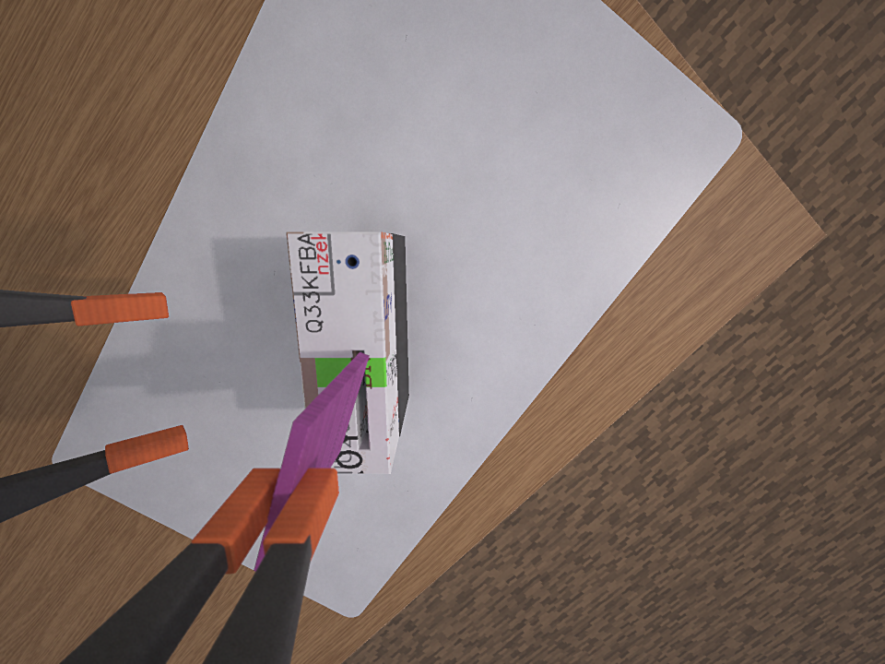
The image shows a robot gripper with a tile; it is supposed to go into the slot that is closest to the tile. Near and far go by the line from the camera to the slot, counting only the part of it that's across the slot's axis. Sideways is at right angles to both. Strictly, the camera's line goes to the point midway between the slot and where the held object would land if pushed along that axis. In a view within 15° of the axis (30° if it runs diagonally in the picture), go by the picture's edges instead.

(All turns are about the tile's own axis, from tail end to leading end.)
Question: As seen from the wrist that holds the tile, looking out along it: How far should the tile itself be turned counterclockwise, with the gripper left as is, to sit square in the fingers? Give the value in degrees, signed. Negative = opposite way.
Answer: +18.8
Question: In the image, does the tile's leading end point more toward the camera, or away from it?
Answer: away
